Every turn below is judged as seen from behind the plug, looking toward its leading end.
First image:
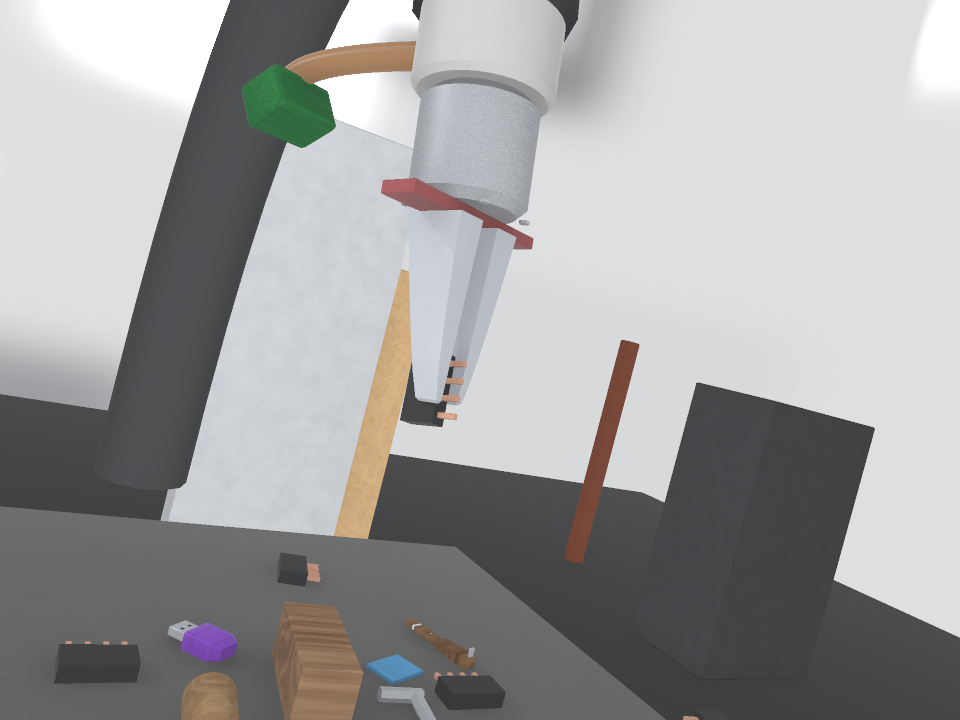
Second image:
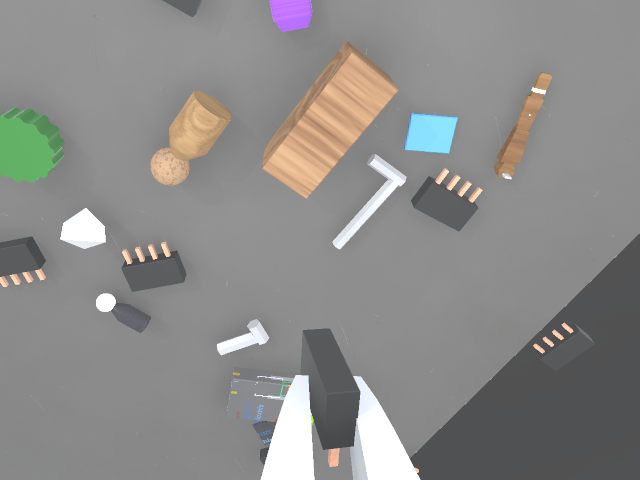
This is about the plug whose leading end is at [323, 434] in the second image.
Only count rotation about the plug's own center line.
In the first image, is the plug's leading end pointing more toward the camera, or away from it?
Toward

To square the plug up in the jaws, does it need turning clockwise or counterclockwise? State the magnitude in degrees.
10° clockwise
